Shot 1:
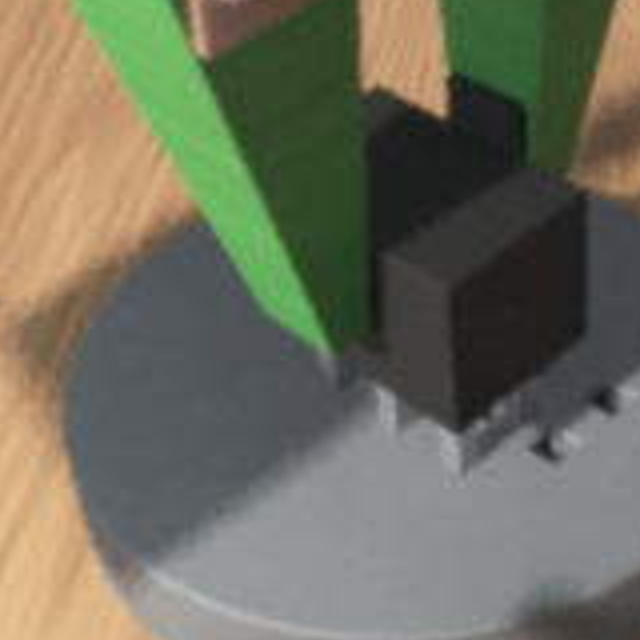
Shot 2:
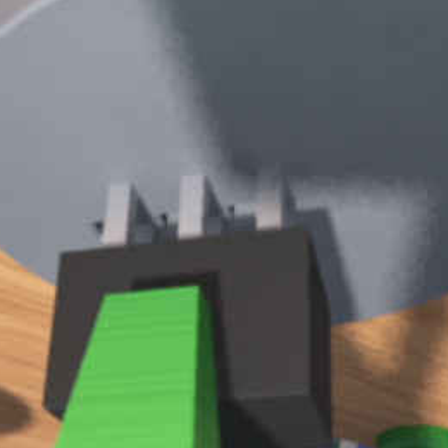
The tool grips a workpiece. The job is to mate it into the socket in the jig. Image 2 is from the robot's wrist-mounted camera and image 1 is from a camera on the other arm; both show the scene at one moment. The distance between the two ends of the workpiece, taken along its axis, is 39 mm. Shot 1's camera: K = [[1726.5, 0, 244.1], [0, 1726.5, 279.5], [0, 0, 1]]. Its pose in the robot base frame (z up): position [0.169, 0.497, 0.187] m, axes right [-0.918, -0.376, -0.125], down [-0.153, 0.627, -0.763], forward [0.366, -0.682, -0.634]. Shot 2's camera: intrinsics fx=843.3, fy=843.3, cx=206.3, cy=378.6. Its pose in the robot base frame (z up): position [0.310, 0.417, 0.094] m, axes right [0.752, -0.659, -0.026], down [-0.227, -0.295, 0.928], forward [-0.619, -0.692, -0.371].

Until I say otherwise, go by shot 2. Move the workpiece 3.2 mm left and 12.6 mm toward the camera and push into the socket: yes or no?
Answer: No. That move goes the wrong way. Move the workpiece 3.2 mm left and 12.6 mm away from the camera. Then push it straight in.

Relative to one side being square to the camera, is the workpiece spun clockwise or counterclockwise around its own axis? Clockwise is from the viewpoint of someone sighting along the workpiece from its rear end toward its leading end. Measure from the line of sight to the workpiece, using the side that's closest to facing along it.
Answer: Counterclockwise

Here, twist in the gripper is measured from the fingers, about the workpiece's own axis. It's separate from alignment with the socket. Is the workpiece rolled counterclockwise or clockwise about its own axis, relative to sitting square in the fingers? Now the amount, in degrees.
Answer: 0 degrees
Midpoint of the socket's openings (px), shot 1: (516, 380)
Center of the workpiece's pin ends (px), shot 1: (427, 397)
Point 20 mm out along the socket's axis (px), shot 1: (512, 272)
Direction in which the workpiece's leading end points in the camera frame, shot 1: [0.13, 0.75, 0.64]
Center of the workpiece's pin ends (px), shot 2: (205, 203)
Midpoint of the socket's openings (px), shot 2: (185, 240)
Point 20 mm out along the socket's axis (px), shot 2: (181, 343)
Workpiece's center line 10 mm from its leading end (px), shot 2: (203, 256)
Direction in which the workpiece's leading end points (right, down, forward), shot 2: [0.04, -0.92, 0.38]
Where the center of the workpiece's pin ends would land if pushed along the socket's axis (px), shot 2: (205, 201)
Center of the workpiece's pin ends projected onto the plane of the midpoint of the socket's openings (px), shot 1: (427, 399)

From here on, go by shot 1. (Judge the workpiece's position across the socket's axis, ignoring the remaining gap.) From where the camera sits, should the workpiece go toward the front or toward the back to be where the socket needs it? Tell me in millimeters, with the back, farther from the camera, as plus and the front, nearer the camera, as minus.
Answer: +3.1 mm
